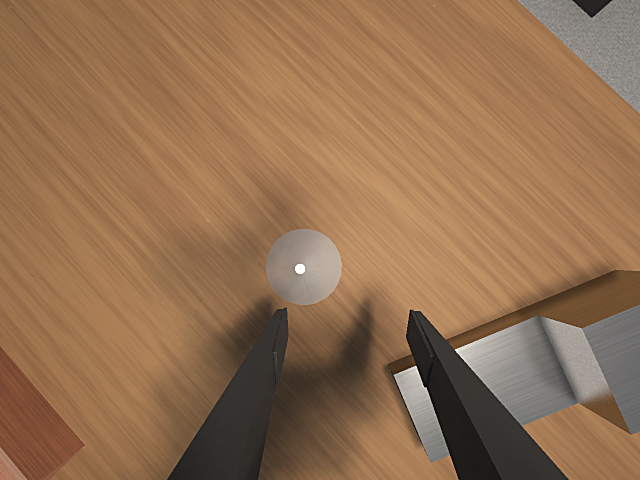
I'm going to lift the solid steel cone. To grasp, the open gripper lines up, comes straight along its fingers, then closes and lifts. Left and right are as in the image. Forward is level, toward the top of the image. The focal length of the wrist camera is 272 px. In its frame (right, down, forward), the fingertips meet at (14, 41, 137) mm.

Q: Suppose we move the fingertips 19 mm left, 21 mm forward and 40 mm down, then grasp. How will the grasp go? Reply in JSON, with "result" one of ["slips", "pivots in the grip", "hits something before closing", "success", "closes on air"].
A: {"result": "slips"}

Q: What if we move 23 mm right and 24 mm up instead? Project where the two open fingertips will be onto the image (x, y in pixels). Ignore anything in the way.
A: (334, 336) and (481, 339)

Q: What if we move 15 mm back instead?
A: (287, 352) and (407, 354)
